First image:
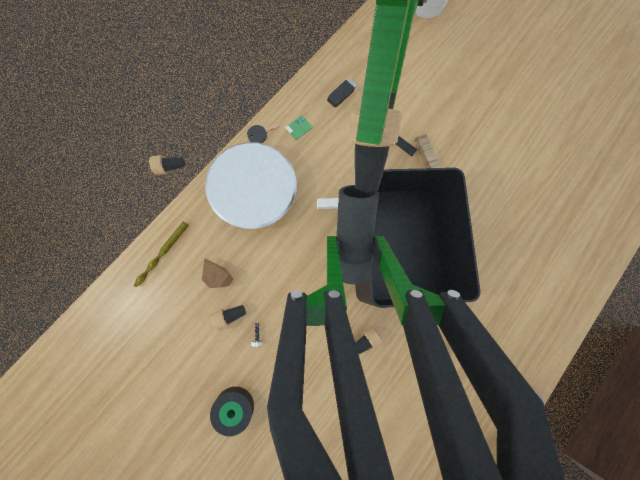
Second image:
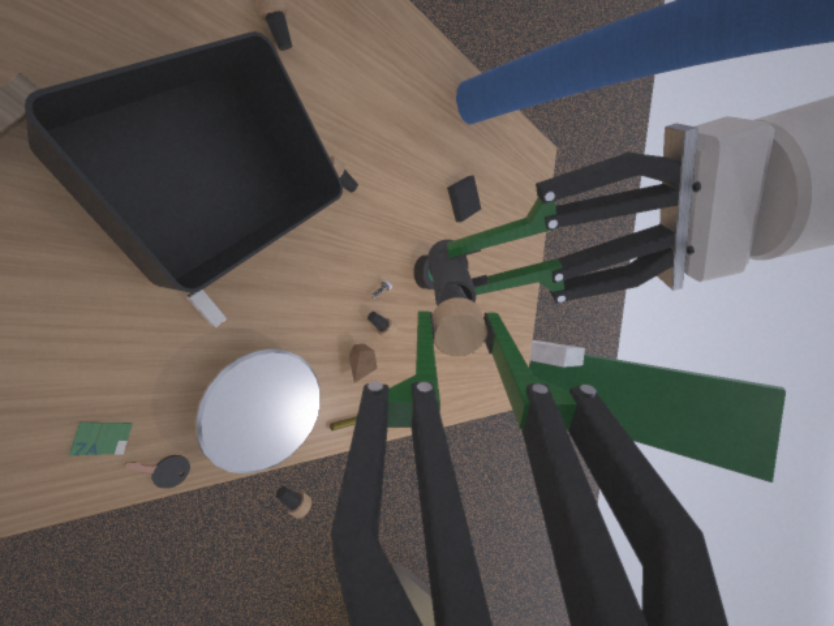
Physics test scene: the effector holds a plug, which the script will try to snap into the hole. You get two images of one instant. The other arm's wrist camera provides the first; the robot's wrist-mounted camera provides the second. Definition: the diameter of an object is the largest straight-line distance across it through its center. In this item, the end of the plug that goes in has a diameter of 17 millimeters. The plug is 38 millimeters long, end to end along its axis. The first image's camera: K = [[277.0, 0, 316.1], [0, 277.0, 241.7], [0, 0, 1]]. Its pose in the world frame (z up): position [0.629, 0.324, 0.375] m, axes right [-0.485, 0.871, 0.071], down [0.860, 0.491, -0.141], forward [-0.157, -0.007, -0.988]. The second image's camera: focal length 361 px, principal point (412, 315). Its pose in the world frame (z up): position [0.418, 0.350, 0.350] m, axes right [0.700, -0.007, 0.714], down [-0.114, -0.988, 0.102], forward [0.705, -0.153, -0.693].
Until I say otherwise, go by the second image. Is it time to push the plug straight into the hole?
Not yet. Move the plug 2.1 mm right and 4.3 mm to the far side. Then push it straight in.
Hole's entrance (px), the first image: (358, 191)
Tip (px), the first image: (366, 187)
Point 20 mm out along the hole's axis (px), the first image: (362, 154)
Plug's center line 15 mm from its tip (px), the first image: (370, 159)
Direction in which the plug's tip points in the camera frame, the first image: [-0.02, 0.84, 0.54]
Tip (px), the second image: (450, 294)
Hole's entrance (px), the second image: (455, 298)
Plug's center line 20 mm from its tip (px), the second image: (455, 314)
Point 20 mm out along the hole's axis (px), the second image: (460, 319)
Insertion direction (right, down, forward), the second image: [-0.01, -0.54, 0.84]
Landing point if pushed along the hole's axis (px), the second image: (450, 292)
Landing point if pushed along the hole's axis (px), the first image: (366, 190)
